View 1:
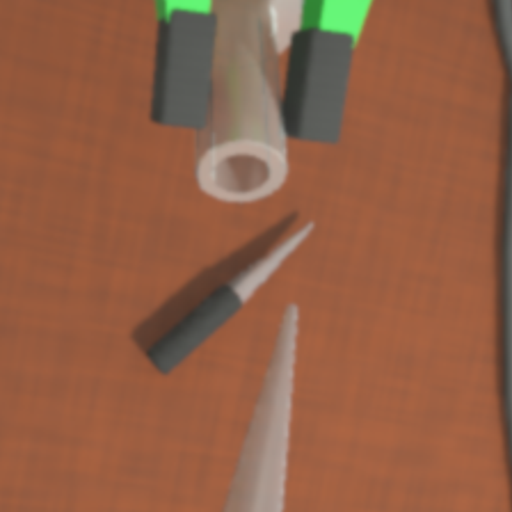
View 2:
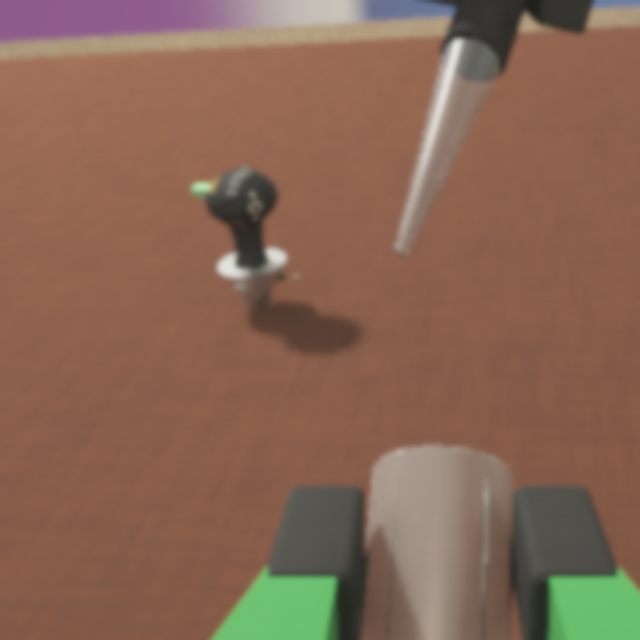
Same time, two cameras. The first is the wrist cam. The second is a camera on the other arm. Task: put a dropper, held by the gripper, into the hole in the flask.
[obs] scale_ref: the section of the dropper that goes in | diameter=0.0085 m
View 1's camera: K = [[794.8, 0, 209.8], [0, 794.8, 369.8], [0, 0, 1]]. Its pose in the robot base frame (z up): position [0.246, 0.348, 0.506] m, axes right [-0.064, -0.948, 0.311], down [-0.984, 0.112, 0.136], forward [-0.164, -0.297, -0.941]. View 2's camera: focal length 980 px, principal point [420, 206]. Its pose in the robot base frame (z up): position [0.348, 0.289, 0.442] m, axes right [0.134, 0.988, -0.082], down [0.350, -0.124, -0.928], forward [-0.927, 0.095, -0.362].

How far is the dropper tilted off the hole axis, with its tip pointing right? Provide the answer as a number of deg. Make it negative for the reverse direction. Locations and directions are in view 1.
12.7

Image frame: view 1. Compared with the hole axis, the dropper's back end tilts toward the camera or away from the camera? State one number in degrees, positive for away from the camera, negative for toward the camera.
-1.9

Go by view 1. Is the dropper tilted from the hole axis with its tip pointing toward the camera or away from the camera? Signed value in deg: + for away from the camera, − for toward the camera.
1.9

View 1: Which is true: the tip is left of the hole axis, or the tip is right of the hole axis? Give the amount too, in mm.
Right, 7 mm

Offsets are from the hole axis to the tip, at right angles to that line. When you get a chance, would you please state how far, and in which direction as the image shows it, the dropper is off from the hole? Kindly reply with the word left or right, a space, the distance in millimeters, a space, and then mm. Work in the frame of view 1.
right 7 mm

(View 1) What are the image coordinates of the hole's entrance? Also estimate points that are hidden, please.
[241, 174]

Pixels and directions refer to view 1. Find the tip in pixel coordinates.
[292, 307]

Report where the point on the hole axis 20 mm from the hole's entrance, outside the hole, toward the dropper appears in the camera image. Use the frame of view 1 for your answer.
[245, 271]

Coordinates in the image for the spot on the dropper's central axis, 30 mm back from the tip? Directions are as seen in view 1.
[257, 485]

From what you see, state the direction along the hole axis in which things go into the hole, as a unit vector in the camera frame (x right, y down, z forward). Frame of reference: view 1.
[-0.01, -0.90, 0.44]

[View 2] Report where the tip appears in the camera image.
[400, 254]

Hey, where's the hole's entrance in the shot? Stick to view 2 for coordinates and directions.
[443, 471]

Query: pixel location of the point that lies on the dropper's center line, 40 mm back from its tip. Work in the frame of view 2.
[477, 45]

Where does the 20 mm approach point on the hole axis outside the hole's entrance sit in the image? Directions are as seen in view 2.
[451, 315]

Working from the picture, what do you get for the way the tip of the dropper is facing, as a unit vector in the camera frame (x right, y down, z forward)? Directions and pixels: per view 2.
[-0.28, 0.76, -0.59]

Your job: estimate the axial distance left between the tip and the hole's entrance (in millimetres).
27 mm

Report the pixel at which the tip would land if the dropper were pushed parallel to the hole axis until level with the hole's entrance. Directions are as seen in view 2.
[383, 461]

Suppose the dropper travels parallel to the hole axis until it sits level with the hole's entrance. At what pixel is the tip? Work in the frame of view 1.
[282, 171]

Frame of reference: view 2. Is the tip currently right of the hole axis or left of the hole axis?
Left

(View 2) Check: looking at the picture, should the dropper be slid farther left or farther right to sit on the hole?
Farther right

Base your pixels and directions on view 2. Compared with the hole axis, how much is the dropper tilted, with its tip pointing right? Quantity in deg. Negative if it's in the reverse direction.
-12.7

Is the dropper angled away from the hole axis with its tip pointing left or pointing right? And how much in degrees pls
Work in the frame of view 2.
Left, 12.7 deg
